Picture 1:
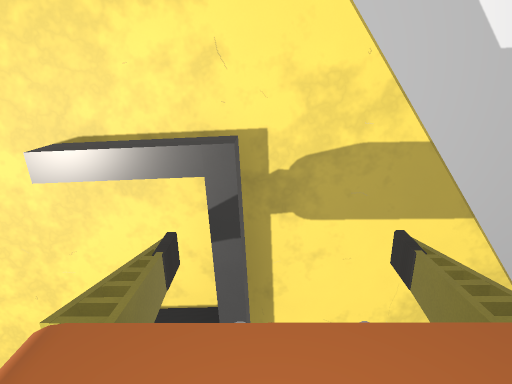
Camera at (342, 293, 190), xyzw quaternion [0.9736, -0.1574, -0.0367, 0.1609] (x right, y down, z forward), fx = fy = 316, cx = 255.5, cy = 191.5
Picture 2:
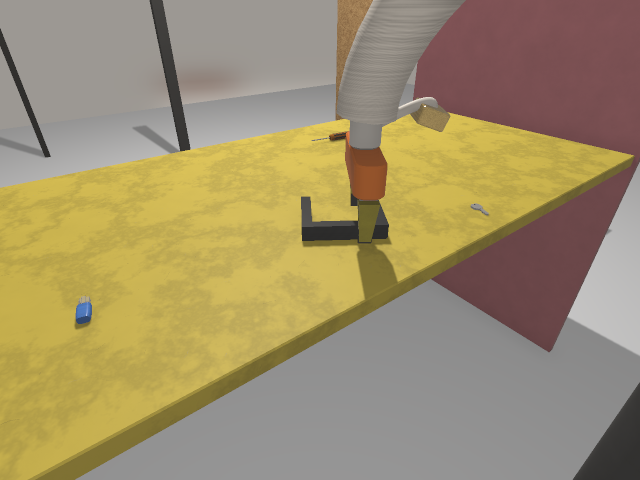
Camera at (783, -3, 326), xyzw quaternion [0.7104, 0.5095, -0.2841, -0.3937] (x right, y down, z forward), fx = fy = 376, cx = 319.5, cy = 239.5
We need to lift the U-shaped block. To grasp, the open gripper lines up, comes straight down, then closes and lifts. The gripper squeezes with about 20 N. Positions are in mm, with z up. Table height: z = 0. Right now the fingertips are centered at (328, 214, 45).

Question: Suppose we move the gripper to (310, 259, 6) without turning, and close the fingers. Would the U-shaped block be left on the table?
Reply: Yes.
